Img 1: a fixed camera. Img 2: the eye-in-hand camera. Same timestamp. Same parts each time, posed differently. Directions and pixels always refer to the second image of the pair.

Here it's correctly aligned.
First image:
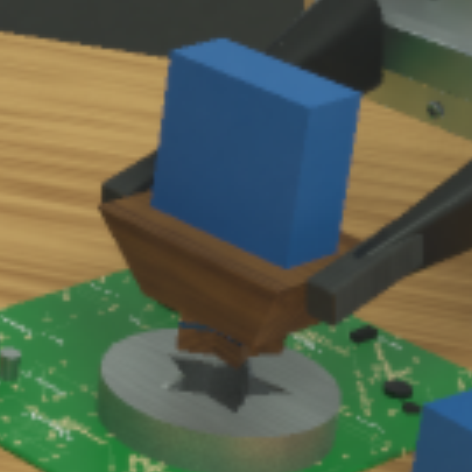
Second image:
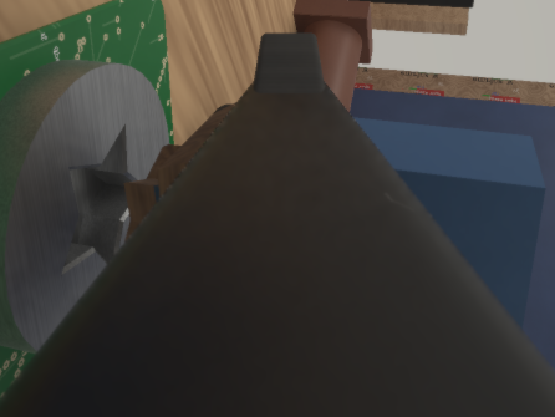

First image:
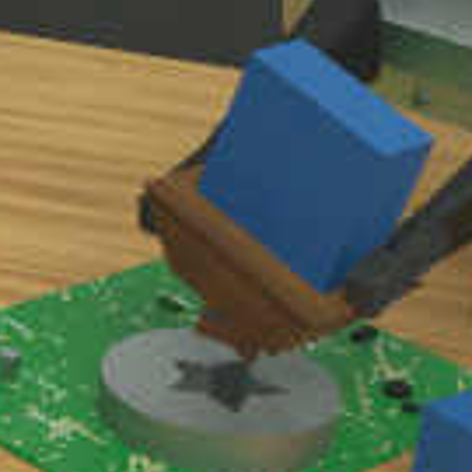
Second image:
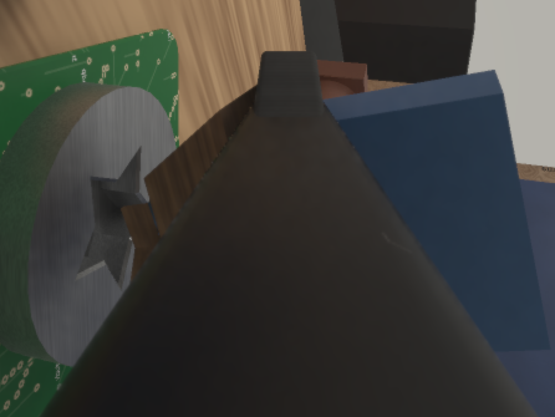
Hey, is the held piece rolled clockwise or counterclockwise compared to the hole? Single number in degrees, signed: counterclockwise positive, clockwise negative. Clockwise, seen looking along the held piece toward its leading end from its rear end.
1
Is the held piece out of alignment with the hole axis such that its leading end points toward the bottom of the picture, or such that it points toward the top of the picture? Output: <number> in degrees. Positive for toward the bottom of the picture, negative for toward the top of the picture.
13
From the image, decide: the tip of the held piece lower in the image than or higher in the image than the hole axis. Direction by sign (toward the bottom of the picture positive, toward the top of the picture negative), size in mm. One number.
3.1
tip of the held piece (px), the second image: (155,241)
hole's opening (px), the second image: (119,220)

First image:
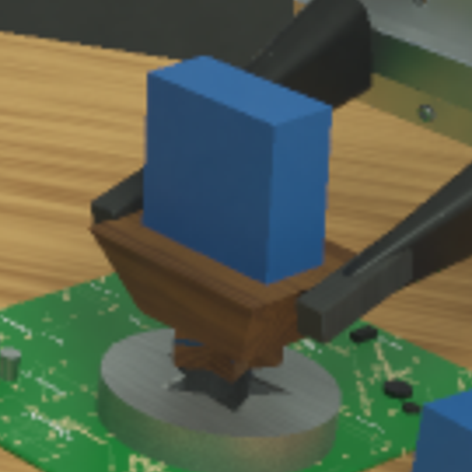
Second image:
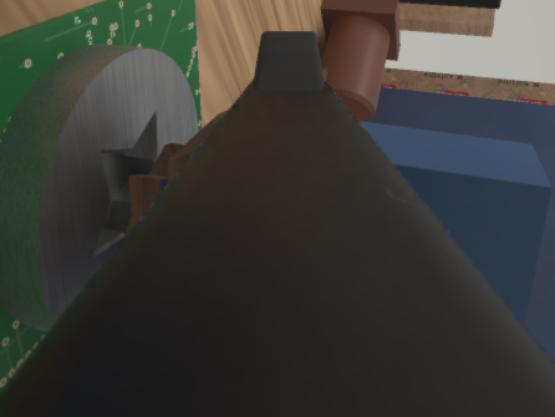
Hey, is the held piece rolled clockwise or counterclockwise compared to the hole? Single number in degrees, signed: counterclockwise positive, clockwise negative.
-5
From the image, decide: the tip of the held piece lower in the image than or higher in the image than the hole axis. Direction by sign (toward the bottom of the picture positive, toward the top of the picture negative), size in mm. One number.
3.3
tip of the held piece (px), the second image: (147,209)
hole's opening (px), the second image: (136,189)

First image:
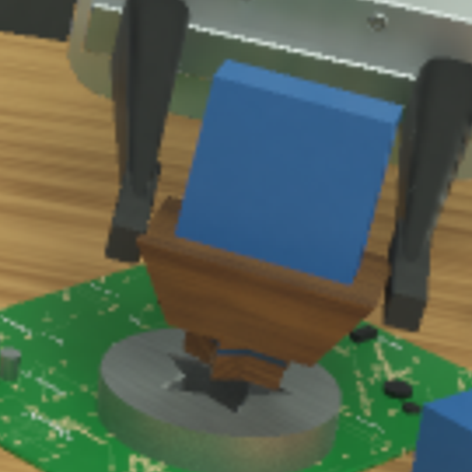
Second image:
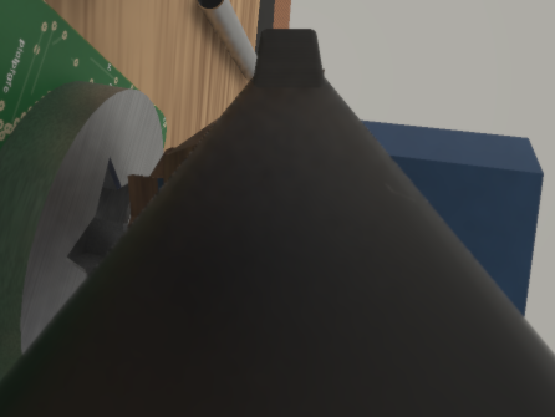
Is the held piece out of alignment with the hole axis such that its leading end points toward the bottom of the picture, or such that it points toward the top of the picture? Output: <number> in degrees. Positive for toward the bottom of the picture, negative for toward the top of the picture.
1
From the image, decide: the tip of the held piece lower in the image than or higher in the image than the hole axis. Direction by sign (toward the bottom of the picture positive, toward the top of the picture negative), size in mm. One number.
-5.6
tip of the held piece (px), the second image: (148,211)
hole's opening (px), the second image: (108,234)
